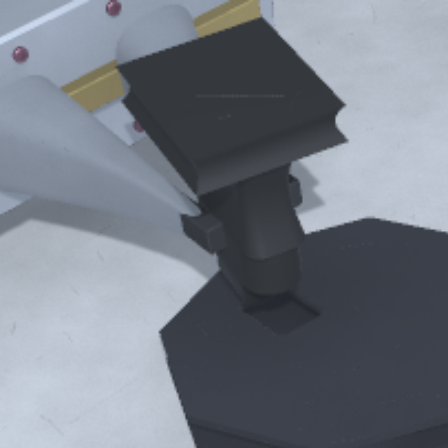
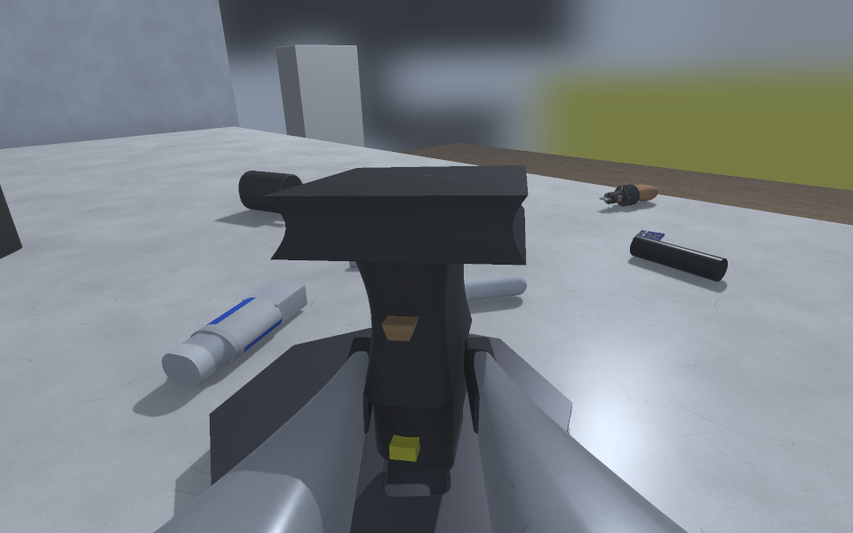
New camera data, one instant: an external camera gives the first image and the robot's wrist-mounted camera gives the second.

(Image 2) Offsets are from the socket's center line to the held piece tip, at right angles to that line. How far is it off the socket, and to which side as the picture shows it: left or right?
3.4 mm to the right
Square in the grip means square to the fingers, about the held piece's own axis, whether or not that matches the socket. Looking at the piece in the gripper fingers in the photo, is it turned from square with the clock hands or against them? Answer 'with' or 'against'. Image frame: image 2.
with
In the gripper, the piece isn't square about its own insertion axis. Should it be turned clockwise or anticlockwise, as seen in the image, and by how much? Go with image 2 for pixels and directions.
anticlockwise, 11°
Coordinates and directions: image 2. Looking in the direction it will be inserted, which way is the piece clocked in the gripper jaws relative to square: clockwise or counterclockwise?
Clockwise
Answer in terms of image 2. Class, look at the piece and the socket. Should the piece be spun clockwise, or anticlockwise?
anticlockwise
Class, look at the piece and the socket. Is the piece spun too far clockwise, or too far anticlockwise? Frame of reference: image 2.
clockwise
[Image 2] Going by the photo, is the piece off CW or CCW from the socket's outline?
It's off 11° CW.
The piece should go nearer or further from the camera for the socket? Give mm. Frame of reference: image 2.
Further, 5.0 mm.
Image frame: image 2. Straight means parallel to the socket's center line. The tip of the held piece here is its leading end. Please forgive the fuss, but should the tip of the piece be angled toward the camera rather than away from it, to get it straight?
No
